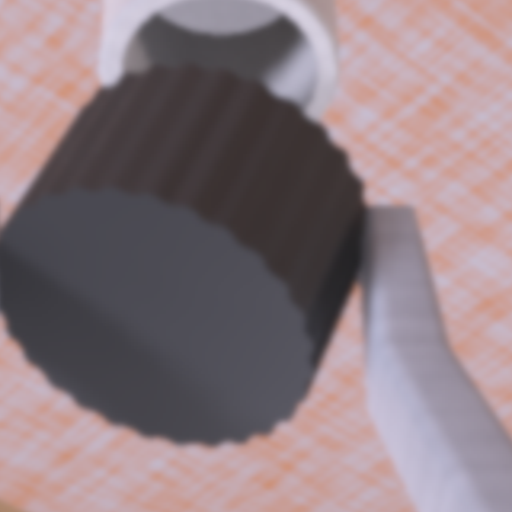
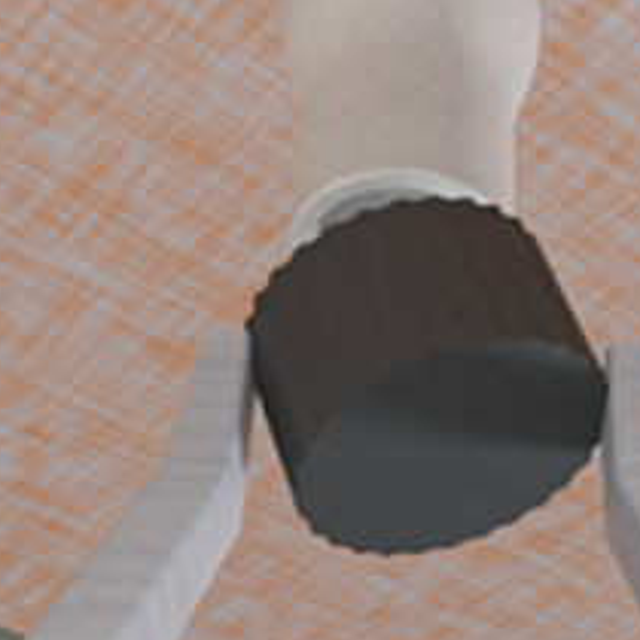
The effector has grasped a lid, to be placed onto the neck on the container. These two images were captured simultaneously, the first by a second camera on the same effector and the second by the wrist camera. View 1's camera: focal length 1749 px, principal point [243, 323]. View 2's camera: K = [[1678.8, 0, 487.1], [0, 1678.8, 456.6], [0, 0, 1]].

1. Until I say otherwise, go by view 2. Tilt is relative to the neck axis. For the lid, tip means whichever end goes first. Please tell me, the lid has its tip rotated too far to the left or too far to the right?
Too far to the left.
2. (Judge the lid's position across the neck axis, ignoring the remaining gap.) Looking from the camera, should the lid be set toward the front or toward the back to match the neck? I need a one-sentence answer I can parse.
It should be set toward the back.
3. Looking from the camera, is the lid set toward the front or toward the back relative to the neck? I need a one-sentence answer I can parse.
It is set toward the front.
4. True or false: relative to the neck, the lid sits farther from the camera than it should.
False
